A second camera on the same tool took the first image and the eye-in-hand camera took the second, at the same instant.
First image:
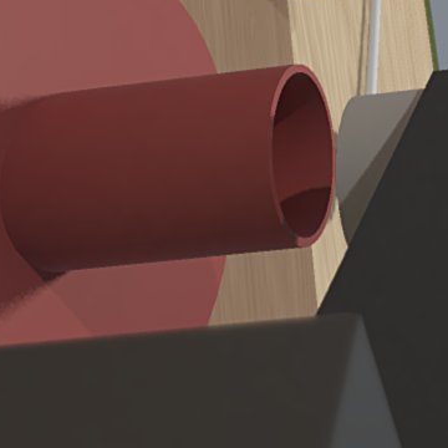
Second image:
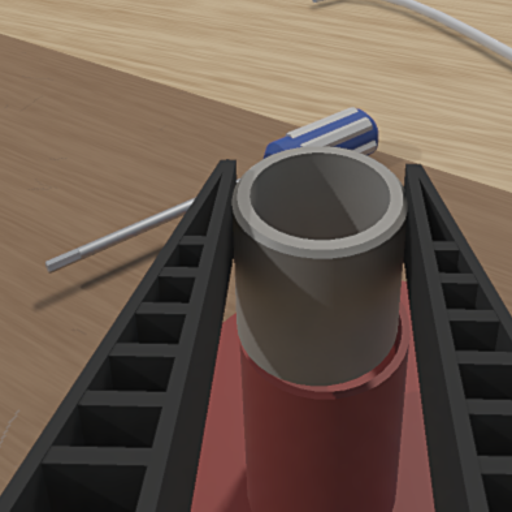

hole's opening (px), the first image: x=306, y=152
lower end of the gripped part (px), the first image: x=362, y=178
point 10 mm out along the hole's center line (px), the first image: x=355, y=147
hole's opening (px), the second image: x=324, y=323
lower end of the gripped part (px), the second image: x=317, y=316
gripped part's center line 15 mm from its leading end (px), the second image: x=318, y=251
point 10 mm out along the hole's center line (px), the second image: x=325, y=286
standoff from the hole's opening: 13.9 mm
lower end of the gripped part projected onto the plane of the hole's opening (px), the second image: x=316, y=370
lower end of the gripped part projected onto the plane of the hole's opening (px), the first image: x=286, y=186
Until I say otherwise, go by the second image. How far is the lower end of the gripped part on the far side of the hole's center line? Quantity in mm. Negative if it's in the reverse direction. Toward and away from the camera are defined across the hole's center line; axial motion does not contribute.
-11.4
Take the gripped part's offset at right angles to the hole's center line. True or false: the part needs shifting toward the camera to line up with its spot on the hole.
False
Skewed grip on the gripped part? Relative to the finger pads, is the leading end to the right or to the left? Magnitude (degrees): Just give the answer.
0°
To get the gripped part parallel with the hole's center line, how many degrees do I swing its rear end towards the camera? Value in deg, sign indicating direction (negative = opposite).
+1
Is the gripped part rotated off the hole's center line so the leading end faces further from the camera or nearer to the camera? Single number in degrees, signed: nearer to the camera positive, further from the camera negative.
+1
